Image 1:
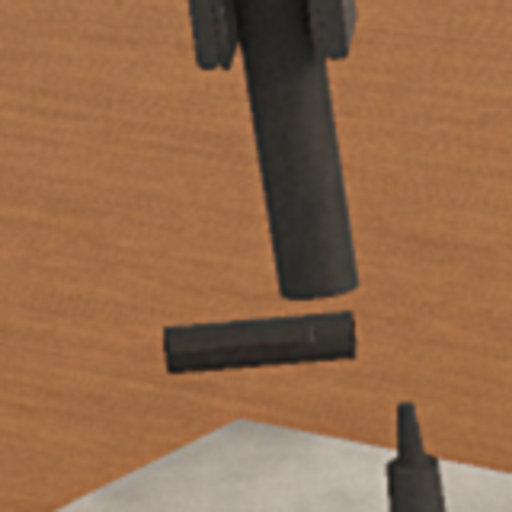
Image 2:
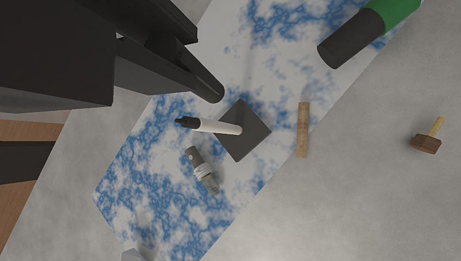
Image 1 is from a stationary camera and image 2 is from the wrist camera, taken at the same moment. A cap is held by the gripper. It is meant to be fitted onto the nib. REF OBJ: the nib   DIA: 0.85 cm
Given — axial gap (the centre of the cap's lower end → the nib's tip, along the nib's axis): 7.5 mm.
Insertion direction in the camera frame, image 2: [0.39, 0.05, 0.92]
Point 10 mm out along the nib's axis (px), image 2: [165, 118]
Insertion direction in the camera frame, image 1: [0.07, 0.87, 0.49]
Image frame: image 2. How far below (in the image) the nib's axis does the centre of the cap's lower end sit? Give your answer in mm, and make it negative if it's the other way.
-21.2
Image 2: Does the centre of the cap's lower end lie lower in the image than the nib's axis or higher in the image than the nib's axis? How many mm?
Higher, 21.2 mm
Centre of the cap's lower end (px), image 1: [319, 291]
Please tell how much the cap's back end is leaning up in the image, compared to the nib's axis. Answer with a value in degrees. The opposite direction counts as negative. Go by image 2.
4
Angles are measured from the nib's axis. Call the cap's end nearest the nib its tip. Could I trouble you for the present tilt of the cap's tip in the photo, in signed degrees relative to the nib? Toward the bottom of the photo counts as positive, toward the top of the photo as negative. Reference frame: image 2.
+4°
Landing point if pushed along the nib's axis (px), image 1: [325, 339]
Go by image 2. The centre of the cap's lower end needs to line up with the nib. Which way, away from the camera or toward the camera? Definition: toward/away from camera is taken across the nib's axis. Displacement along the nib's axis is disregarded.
Away
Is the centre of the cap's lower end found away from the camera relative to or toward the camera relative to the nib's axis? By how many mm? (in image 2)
Toward, 25.0 mm
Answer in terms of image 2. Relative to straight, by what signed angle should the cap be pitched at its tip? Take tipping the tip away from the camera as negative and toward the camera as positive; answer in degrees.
+5°
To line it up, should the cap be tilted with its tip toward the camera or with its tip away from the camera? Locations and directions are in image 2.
Tilt it 5° with its tip toward the camera.
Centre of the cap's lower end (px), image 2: [214, 92]
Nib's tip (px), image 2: [176, 120]
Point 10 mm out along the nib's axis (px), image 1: [397, 336]
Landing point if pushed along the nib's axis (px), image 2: [220, 95]
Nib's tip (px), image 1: [405, 405]
